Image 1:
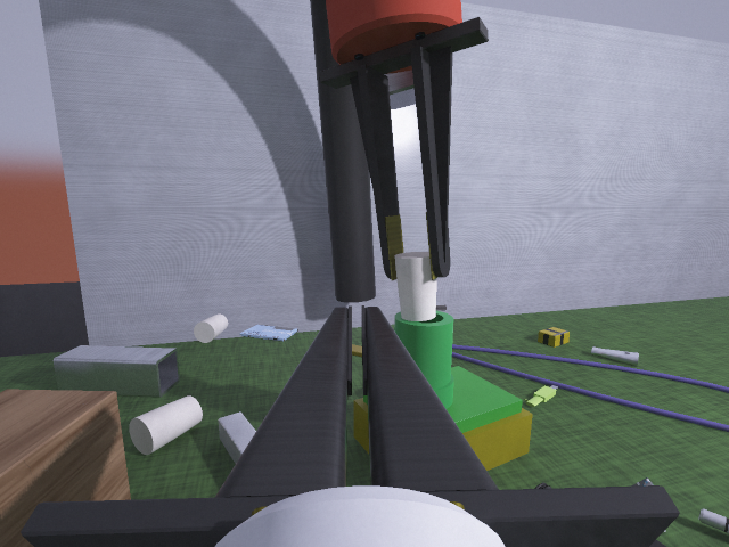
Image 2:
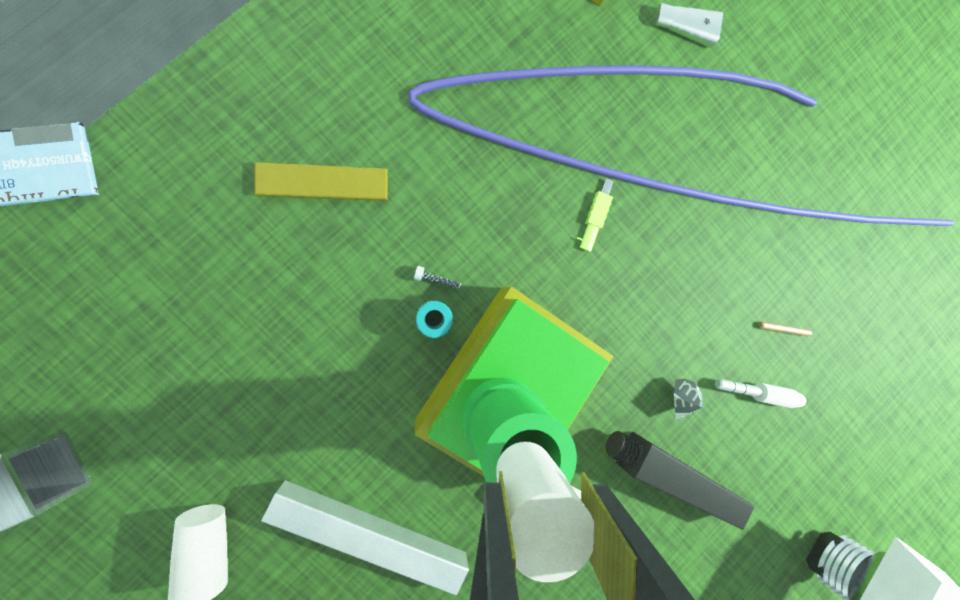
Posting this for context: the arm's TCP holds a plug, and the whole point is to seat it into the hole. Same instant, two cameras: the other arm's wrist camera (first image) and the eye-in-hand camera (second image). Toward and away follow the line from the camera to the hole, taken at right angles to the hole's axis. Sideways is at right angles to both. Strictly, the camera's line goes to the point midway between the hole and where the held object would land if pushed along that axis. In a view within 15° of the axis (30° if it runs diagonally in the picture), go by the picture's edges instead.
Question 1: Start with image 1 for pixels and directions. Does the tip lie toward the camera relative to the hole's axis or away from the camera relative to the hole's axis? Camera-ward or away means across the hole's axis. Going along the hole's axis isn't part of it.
Toward
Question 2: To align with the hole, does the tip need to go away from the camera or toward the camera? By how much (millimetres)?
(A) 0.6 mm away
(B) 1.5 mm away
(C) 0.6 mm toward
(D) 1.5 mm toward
B
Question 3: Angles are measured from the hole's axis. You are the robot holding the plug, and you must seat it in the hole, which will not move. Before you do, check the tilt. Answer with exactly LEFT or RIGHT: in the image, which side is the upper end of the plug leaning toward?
LEFT
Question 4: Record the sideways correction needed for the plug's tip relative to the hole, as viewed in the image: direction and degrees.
Left, 4°
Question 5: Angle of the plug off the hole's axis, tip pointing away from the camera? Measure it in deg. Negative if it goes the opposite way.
1
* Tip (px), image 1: (418, 316)
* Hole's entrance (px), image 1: (423, 317)
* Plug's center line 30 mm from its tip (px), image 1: (416, 265)
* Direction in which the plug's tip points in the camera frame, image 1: [0.07, 0.98, 0.21]
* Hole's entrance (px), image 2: (530, 461)
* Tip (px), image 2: (524, 469)
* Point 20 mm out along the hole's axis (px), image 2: (548, 489)
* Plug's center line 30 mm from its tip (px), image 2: (545, 523)
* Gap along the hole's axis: 0.9 mm
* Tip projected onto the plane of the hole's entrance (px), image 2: (523, 468)
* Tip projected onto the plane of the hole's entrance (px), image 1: (418, 317)
